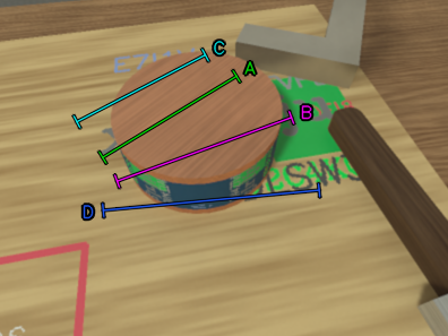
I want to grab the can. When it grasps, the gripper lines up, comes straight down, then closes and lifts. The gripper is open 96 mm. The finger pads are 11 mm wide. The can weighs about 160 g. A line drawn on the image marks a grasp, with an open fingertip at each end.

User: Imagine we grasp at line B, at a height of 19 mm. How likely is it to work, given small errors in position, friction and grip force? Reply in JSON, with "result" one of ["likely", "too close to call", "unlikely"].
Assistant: {"result": "likely"}
